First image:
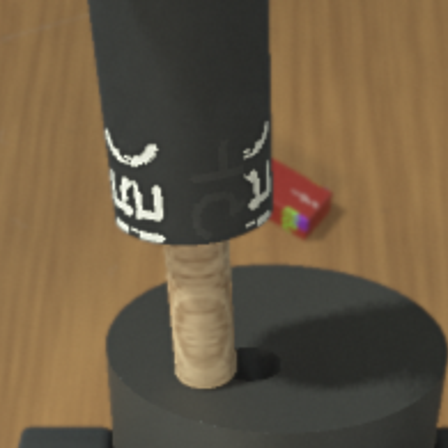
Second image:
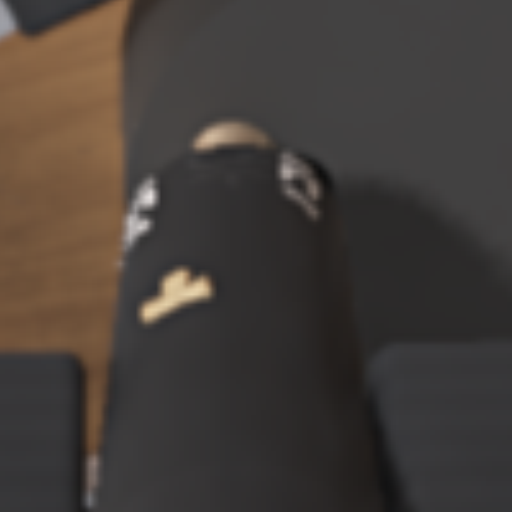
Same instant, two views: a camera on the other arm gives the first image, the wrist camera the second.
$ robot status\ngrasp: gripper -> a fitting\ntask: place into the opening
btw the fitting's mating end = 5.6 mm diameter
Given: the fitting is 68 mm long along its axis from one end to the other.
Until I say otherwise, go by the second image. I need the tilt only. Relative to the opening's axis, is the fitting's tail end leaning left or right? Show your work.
Tip at (233, 162)
30 mm back along its center line: (234, 340)
If it were straight, that would be at (266, 356)
The difference has a component of 27.4 px left
At about 18.75 px/mm, that's 27.4 / 18.75 = 1.5 mm
Its tail end leans asin(1.5 / 30) = 3° that way, so its tip points right
Answer: Left
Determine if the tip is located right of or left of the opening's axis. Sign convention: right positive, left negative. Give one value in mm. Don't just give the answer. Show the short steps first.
Tip at (233, 162), opening at (289, 198)
Gap along the axis ≈ 0.3 mm
Pushed straight in, it lands at (233, 161)
Its miss has a component of 47.5 px left
Scale that way ≈ 15.24 px/mm
Offset = 47.5 / 15.24 = 3.1 mm
Answer: -3.1
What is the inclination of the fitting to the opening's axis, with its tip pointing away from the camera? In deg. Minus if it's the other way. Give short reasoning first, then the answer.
If it were straight, the fitting would be seen about 20° from end-on
It's seen about 18° from end-on
Its tail end leans 20 - 18 = 2° toward the camera, so its tip points away from the camera
Answer: 2
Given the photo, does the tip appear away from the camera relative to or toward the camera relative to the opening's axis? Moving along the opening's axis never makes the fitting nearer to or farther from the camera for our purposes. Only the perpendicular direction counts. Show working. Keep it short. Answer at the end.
The second image: tip at (233, 162), opening at (289, 198)
The first image: tip at (206, 372), opening at (249, 363)
Let g be the gap along the axis, d the offset away from the second image's camera, and s the offset to the right in the second image
s ≈ -3.1 mm
In the second image it looks -3.1 mm out along the axis: 0.37 g + 0.93 d + 0.03 s = -3.1
In the first image it looks -0.9 mm out along the axis: 0.86 g - 0.11 d + 0.5 s = -0.9
Solving: g = 0.3 mm, d = -3.4 mm
Answer: Toward
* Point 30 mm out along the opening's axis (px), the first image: (256, 25)
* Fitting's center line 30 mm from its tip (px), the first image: (181, 32)
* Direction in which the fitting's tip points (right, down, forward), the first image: [0.05, 0.77, 0.63]
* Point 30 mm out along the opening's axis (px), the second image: (333, 398)
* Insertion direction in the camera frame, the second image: [0.01, -0.46, 0.89]
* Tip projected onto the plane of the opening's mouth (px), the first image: (206, 375)
